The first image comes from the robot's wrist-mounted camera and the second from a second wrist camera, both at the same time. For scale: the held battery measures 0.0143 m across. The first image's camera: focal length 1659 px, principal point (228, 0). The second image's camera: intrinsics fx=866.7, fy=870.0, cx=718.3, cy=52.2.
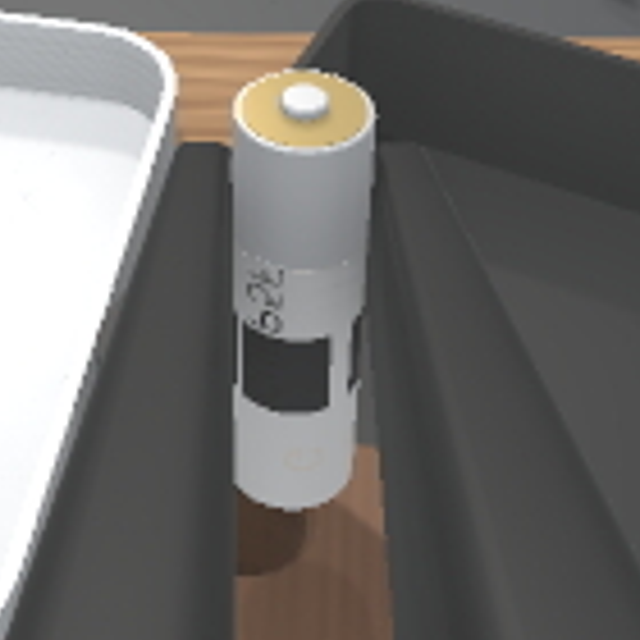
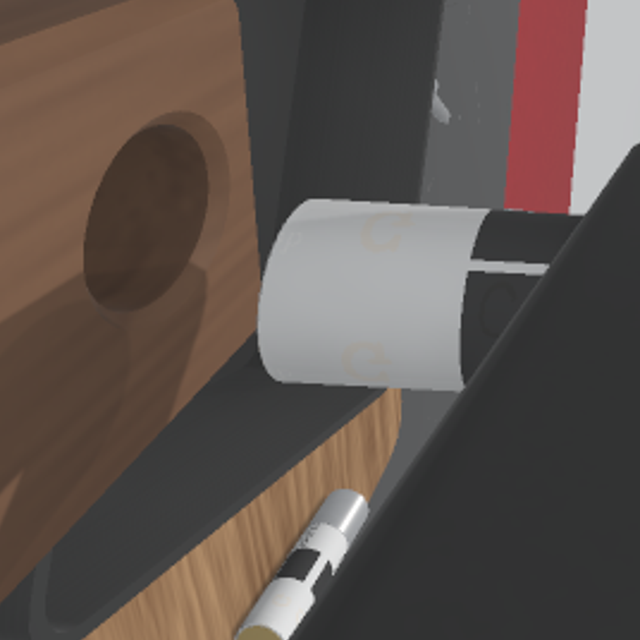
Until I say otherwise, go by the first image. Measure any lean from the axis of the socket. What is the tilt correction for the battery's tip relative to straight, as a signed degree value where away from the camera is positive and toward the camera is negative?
+4°
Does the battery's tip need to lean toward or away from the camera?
It needs to lean away from the camera.
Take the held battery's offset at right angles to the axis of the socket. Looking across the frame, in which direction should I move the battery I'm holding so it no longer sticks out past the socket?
To the left.
